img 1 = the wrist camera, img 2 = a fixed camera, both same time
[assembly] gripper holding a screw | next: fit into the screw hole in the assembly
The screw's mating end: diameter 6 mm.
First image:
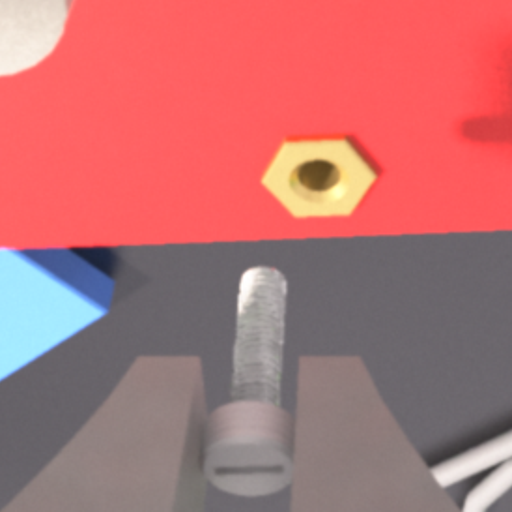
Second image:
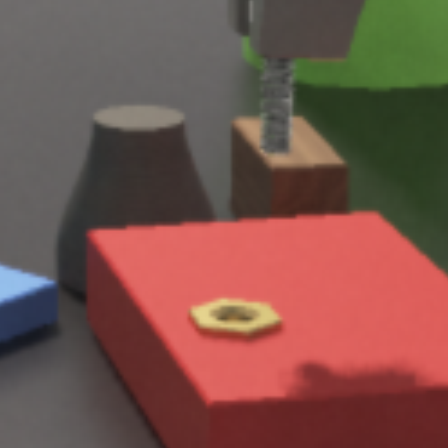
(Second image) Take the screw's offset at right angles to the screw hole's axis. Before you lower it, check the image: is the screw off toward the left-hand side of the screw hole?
No

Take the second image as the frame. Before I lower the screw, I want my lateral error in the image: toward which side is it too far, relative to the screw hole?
The right.

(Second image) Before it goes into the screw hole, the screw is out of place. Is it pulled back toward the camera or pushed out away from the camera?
Pushed out

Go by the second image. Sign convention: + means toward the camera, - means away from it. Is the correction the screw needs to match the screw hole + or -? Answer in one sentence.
The correction is +.
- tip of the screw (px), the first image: (264, 281)
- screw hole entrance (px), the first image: (319, 181)
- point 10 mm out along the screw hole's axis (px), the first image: (317, 226)
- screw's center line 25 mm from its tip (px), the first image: (251, 440)
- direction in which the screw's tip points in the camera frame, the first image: [0.00, -0.67, 0.75]
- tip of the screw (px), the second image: (275, 151)
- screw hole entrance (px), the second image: (235, 314)
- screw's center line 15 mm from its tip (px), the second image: (278, 72)
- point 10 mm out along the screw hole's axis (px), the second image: (235, 262)
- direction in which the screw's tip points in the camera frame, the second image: [0.00, 0.97, 0.23]
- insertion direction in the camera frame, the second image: [0.02, 0.97, 0.23]
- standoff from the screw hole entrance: 29.1 mm
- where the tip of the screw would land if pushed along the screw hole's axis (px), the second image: (273, 300)
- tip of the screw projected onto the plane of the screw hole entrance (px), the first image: (275, 138)
